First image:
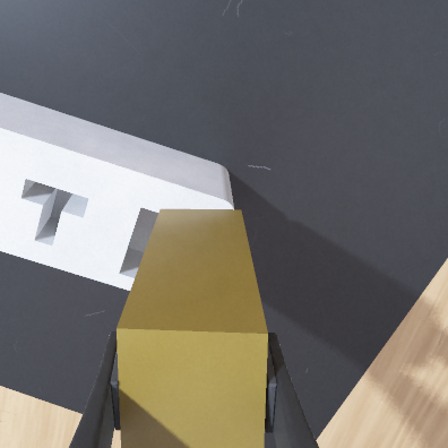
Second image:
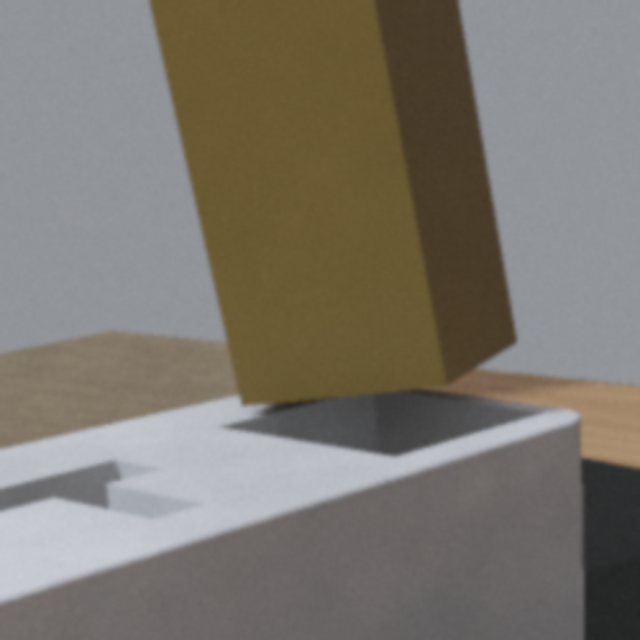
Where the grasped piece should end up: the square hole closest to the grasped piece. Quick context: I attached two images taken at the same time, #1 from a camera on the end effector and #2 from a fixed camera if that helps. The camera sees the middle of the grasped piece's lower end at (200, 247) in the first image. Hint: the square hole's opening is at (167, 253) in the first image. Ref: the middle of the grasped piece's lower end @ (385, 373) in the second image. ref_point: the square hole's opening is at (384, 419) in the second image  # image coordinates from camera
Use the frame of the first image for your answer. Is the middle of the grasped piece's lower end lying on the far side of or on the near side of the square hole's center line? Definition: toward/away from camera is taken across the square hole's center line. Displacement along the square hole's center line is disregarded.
Near side
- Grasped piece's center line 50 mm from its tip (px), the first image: (197, 294)
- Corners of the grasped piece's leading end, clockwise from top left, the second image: (241, 406), (331, 362), (517, 342), (446, 386)
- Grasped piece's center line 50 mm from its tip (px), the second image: (327, 85)
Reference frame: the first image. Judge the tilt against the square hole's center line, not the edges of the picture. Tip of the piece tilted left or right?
Right
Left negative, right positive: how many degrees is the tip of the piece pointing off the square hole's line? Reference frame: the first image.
2°
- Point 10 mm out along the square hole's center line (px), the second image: (380, 362)
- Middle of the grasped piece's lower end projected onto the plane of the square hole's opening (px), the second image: (386, 399)
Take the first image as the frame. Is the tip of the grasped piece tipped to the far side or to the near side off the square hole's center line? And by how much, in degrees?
Far side, 8°
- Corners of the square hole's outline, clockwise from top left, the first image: (140, 207), (218, 231), (192, 296), (118, 273)
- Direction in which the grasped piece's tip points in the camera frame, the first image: [0.08, -0.22, 0.97]
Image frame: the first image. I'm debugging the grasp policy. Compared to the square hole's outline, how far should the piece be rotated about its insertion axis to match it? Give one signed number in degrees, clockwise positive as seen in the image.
19°
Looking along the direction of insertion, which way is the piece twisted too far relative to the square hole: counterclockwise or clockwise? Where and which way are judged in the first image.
counterclockwise
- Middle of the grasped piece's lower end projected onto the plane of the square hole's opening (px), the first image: (200, 242)
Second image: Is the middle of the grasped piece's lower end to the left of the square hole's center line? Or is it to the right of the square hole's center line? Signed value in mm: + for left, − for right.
-0.6
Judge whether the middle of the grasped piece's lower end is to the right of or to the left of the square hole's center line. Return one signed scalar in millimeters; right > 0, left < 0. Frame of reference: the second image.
0.6
